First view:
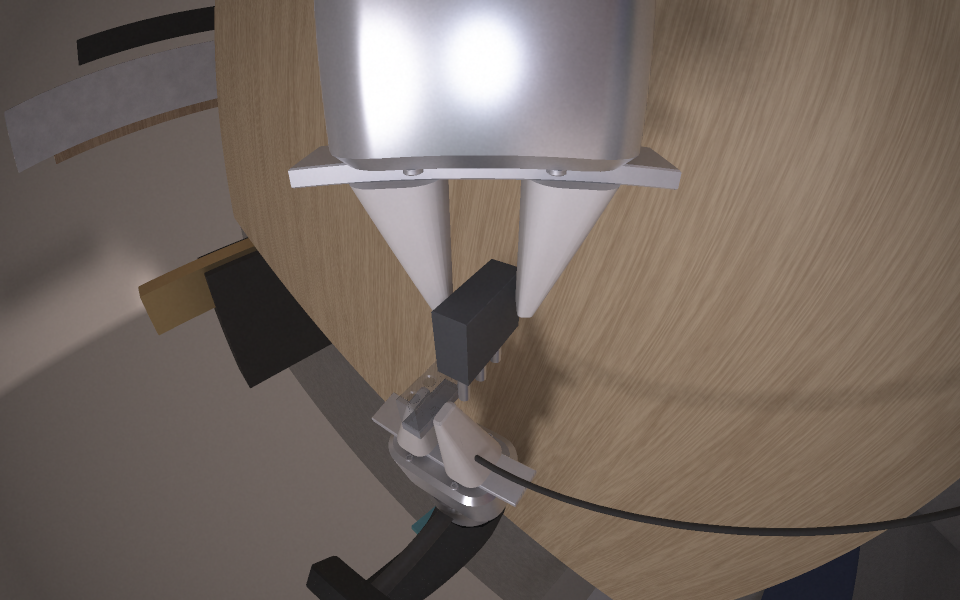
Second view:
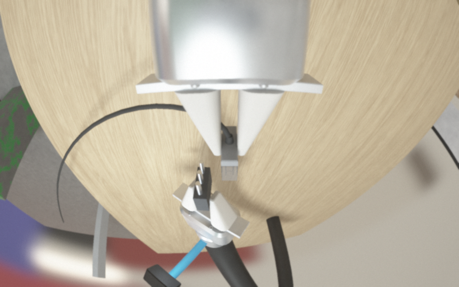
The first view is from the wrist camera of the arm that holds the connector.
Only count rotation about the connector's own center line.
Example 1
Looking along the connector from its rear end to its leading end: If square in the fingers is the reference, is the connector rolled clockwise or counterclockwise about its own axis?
clockwise

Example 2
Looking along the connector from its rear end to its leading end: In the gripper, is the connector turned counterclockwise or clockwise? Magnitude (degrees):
30.9° clockwise
